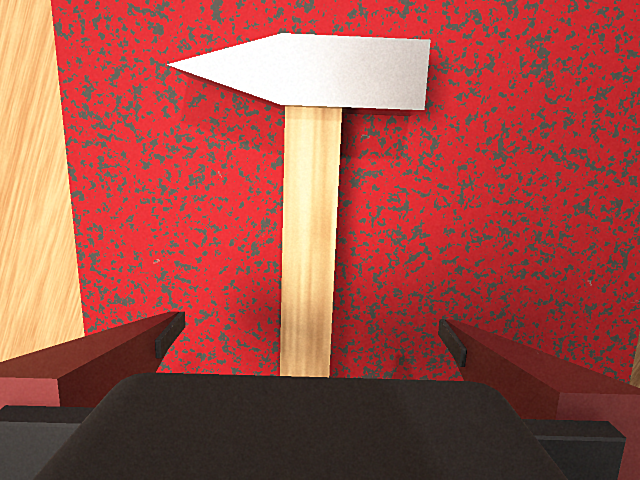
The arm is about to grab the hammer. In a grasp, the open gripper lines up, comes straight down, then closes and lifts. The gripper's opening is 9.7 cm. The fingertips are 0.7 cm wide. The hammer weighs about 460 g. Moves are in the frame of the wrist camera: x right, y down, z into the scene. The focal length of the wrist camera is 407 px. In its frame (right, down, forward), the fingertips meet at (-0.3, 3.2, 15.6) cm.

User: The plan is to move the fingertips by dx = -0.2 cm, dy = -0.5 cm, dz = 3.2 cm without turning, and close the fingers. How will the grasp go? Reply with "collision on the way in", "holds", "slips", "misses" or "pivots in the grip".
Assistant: pivots in the grip

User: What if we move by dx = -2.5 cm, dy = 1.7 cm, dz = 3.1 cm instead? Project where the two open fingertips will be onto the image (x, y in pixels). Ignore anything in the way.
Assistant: (153, 341) and (364, 347)

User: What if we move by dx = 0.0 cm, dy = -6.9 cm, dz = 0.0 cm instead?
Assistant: (185, 139) and (438, 148)

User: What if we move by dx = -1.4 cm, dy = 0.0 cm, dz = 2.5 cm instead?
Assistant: (173, 308) and (391, 314)
